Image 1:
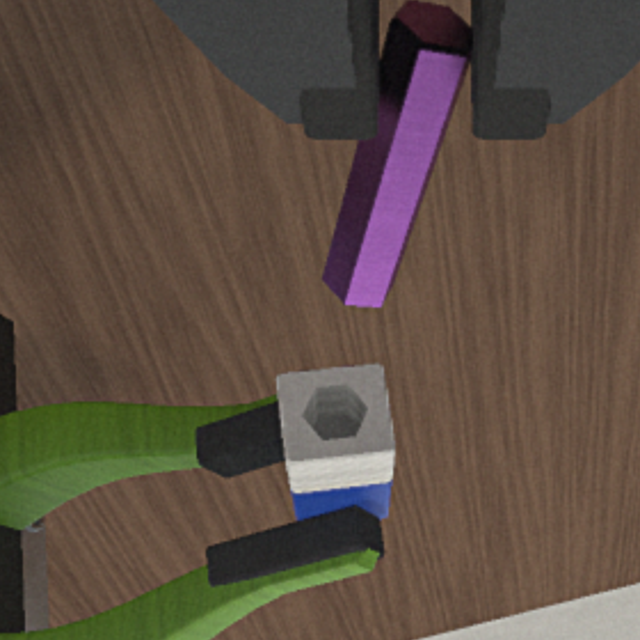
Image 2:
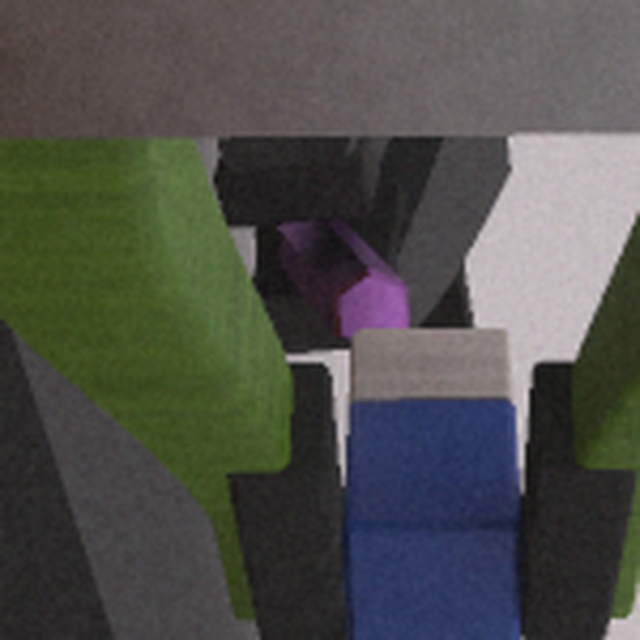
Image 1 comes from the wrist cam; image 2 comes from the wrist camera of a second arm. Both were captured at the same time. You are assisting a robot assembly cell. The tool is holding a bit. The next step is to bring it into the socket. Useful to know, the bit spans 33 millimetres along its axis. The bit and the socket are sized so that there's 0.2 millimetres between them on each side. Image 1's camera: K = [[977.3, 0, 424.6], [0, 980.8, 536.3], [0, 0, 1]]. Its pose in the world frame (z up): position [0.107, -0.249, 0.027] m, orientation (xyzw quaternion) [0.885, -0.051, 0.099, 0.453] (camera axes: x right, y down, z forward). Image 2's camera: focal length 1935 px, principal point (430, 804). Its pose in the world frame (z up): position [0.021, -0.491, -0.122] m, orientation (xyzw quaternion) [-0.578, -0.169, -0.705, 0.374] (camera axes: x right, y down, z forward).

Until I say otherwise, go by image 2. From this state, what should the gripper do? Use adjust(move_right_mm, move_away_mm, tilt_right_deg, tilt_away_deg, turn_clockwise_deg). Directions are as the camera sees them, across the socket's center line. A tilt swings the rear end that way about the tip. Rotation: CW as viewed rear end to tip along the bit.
adjust(5.7, -3.8, 13, -15, 0)
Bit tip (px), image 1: (356, 285)
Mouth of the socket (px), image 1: (335, 411)
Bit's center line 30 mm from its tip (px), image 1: (428, 52)
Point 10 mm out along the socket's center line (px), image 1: (334, 379)
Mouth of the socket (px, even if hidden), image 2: (431, 401)
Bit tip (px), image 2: (372, 313)
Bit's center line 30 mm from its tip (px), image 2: (316, 247)
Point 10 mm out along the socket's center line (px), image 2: (431, 344)
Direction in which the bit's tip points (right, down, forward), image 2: [0.24, 0.46, -0.85]
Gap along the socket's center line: 0.022 m
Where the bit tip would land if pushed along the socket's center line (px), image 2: (368, 436)
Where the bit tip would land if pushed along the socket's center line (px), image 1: (356, 371)
